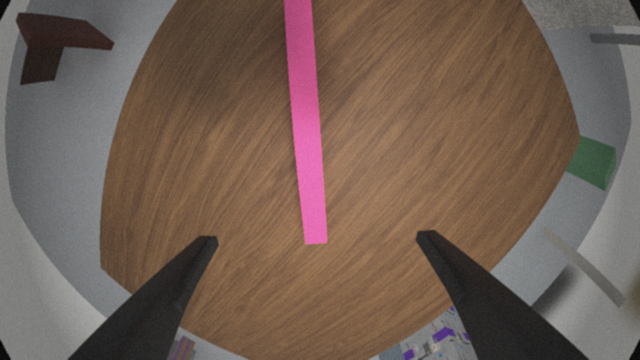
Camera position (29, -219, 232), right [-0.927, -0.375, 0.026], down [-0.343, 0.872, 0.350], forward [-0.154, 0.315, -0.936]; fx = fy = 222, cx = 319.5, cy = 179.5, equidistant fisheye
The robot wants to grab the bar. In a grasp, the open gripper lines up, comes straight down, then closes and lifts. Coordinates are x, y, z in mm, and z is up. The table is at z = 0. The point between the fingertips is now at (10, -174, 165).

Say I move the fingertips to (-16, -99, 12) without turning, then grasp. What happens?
It's held firmly, and lifts cleanly.

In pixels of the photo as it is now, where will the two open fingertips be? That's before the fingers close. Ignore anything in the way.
(278, 218) and (346, 217)

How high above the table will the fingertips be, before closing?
12 mm

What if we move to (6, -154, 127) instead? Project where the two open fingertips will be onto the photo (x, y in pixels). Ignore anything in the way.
(242, 230) and (377, 228)

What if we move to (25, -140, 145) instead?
(199, 255) and (342, 258)

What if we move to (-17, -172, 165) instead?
(282, 266) and (456, 251)

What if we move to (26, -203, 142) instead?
(217, 144) and (397, 140)

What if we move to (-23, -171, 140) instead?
(299, 238) and (440, 228)

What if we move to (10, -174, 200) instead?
(179, 310) and (458, 302)

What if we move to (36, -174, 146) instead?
(185, 197) and (352, 195)

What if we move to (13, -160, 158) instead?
(214, 253) and (389, 251)
